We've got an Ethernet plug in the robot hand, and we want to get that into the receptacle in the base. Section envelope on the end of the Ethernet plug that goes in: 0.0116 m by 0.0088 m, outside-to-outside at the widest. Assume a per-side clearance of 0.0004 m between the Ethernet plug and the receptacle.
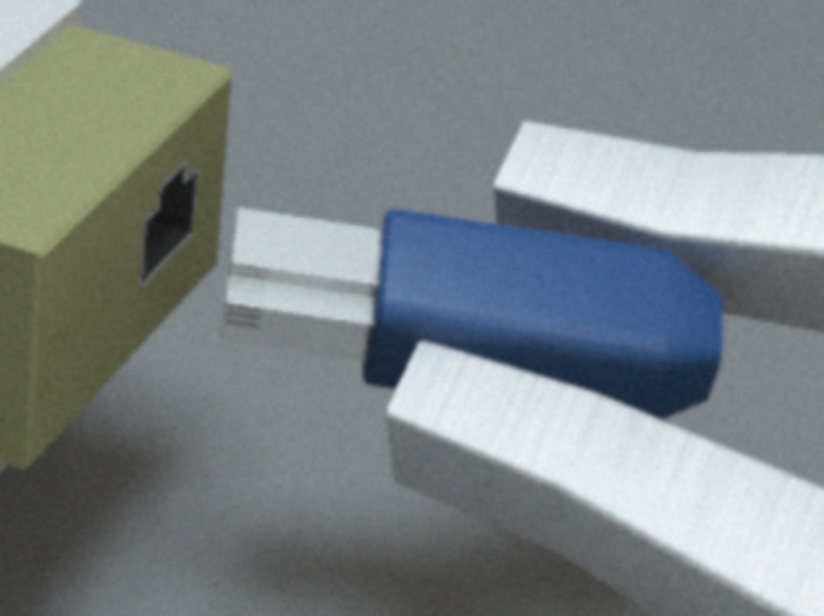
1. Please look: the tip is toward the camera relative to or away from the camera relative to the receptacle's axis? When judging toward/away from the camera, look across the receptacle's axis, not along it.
toward

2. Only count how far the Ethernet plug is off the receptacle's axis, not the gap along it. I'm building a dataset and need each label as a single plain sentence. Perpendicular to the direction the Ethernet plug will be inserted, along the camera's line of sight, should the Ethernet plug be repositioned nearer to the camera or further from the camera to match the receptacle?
It should be repositioned further from the camera.

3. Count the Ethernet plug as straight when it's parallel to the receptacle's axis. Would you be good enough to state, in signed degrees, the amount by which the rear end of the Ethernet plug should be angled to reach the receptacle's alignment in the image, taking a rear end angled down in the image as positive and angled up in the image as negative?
+8°

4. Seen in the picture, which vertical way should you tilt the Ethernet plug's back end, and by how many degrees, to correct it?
Down, 8°

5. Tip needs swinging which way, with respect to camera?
Away from the camera.

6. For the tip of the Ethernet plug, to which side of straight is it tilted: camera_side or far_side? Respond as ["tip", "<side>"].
["tip", "camera_side"]

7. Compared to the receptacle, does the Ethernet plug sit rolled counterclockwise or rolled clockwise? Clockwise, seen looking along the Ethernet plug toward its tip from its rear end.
counterclockwise

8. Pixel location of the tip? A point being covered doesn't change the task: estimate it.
(227, 273)

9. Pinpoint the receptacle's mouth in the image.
(169, 226)

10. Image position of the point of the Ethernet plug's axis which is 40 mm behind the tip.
(617, 332)

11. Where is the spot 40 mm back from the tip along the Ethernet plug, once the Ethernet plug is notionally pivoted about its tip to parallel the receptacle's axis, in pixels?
(602, 386)

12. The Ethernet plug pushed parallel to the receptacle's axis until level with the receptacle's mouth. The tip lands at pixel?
(146, 248)
